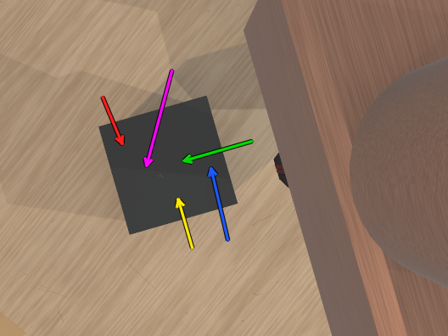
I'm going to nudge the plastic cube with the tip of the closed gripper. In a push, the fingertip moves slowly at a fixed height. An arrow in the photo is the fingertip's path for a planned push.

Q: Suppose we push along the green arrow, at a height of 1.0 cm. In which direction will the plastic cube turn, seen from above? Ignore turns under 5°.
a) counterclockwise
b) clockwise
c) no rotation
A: c
